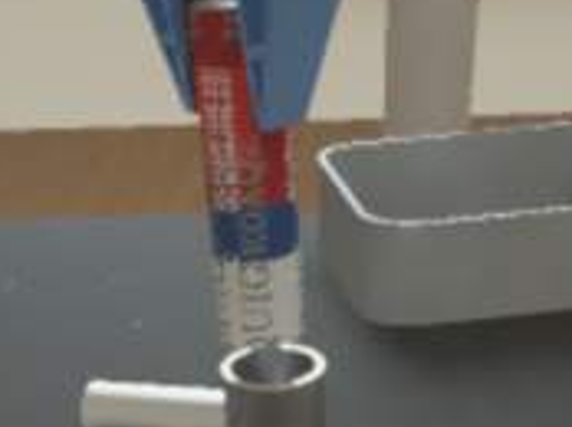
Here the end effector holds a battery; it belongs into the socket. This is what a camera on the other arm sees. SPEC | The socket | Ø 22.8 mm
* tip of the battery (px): (262, 334)
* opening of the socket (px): (272, 365)
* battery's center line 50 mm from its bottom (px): (246, 109)
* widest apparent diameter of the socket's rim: 90 px
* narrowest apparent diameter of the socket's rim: 37 px
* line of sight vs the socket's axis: 67 degrees
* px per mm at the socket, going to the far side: 1.6
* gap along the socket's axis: 6.3 mm
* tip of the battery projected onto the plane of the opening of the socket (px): (263, 358)
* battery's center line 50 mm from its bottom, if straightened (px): (251, 109)
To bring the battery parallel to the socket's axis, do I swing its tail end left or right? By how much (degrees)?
right, 1 degree
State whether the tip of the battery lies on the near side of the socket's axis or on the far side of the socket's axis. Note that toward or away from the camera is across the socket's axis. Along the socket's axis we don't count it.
far side
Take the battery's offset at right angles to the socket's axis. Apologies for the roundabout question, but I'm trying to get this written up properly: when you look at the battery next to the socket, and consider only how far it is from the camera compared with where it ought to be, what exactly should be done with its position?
Move it closer to the camera
